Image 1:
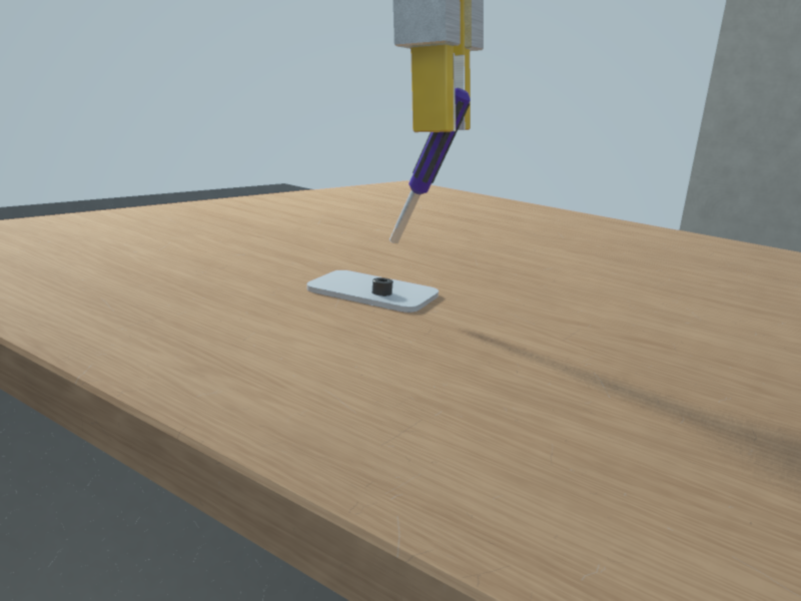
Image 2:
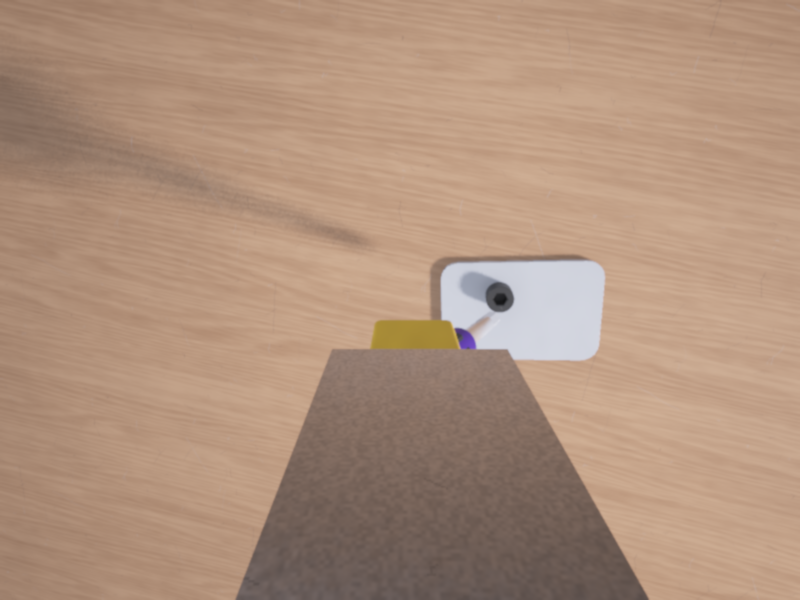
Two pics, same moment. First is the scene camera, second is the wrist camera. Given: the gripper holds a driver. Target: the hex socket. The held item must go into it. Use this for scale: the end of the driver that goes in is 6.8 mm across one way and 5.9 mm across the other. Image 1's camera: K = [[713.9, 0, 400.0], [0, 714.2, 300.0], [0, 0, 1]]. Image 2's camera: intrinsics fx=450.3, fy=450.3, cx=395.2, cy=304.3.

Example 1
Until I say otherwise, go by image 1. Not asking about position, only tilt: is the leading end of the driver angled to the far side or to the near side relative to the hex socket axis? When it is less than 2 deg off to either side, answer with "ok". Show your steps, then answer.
If it were straight, the driver would be seen about 78° from end-on
It's seen about 67° from end-on
Its back end leans 78 - 67 = 11° to the near side, so its leading end points to the far side
Final answer: Far side
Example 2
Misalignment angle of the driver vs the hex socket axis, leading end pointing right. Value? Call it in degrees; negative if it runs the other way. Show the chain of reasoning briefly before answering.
Leading end at [393, 241]
50 mm back along its center line: [424, 173]
If it were straight, that would be at [400, 164]
The difference has a component of 24.7 px right
At about 1.59 px/mm, that's 24.7 / 1.59 = 15.5 mm
Its back end leans asin(15.5 / 50) = 18° that way, so its leading end points left
Final answer: -18
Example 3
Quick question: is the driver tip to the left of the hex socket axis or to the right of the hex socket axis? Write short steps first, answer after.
Leading end at [393, 241], hex socket at [383, 280]
Gap along the axis ≈ 27.1 mm
Pushed straight in, it lands at [390, 281]
Its miss has a component of 7.3 px right
Scale that way ≈ 1.5 px/mm
Offset = 7.3 / 1.5 = 4.9 mm
Final answer: Right
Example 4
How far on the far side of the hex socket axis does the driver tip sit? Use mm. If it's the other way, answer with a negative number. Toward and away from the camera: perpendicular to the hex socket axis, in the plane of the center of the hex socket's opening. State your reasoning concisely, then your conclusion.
Image 1: leading end at [393, 241], hex socket at [383, 280]
Image 2: leading end at [493, 317], hex socket at [500, 299]
Let g be the gap along the axis, d the offset away from image 1's camera, and s the offset to the right in image 1
s ≈ 4.8 mm
In image 1 it looks 25.6 mm out along the axis: 0.96 g + 0.27 d = 25.6
In image 2 it looks 7.1 mm out along the axis: 0.3 g + 0.94 d + 0.14 s = 7.1
Solving: g = 27.2 mm, d = -1.8 mm
Final answer: -1.8
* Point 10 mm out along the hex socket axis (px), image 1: [384, 265]
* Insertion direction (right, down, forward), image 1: [-0.09, 0.95, 0.29]
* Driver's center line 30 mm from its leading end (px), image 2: [469, 337]
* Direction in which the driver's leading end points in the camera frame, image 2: [0.49, -0.22, 0.84]
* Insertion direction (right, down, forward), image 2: [0.14, -0.30, 0.94]
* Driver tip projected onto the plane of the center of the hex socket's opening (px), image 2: [489, 300]
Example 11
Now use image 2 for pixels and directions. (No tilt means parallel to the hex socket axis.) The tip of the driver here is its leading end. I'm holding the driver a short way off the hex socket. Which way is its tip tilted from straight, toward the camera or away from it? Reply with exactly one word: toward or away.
away
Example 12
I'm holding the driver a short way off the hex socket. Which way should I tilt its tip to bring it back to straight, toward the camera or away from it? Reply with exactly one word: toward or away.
toward
